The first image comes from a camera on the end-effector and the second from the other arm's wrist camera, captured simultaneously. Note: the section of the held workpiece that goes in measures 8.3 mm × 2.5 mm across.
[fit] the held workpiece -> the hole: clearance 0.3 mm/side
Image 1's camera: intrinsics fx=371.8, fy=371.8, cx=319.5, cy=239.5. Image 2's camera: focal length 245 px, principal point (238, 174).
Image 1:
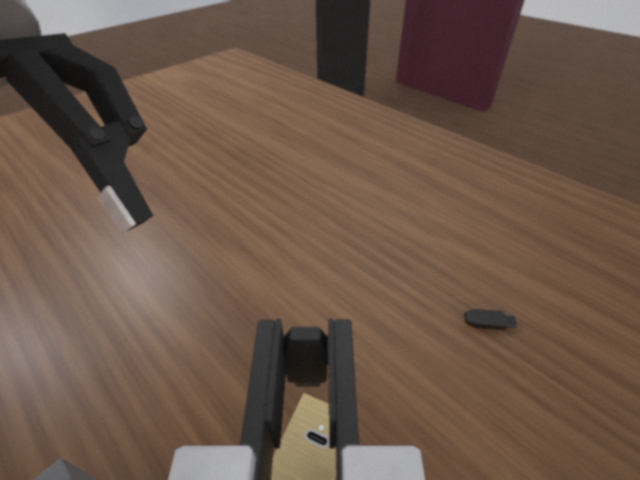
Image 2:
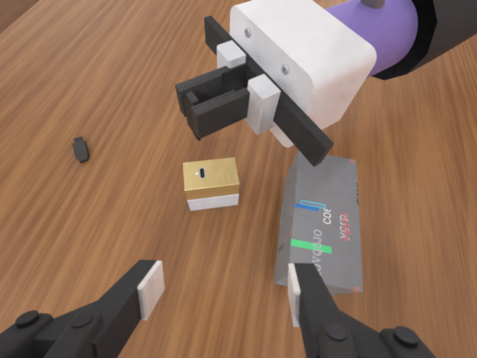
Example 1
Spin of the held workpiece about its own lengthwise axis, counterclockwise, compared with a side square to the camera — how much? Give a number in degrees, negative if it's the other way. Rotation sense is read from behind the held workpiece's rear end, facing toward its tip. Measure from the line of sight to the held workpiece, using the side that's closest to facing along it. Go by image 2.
22

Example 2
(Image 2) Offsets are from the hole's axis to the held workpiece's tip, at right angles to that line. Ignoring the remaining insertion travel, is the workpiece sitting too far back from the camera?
No.

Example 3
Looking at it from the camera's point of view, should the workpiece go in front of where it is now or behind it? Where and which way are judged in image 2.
behind

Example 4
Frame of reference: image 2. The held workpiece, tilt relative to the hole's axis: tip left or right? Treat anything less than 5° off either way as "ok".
ok

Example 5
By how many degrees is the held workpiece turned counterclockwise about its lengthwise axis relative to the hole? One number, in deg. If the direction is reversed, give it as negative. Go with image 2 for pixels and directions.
24

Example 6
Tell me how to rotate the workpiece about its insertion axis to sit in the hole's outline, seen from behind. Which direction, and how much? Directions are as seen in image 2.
Clockwise, 24 degrees

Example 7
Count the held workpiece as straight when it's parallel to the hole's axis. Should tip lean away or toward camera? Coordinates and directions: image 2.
away

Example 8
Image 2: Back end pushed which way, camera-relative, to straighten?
Toward the camera.
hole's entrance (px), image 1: (317, 438)
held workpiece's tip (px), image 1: (307, 383)
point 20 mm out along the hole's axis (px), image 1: (316, 420)
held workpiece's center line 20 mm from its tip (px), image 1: (306, 354)
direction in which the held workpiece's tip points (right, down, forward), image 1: [0.00, 0.69, 0.72]
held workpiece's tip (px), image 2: (196, 136)
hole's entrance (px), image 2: (202, 173)
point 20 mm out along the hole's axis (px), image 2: (200, 160)
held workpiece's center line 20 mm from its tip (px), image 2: (194, 113)
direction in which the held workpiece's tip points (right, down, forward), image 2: [-0.07, 0.50, 0.86]
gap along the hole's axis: 0.0514 m
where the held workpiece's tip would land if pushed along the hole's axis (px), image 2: (203, 174)
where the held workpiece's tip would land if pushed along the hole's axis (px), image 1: (312, 438)

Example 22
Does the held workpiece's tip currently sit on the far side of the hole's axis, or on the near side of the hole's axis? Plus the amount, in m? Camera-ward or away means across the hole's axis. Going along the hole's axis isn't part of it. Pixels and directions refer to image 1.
0.0003 m to the far side

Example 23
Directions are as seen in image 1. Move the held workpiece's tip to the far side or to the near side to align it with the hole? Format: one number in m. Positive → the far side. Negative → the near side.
-0.0003
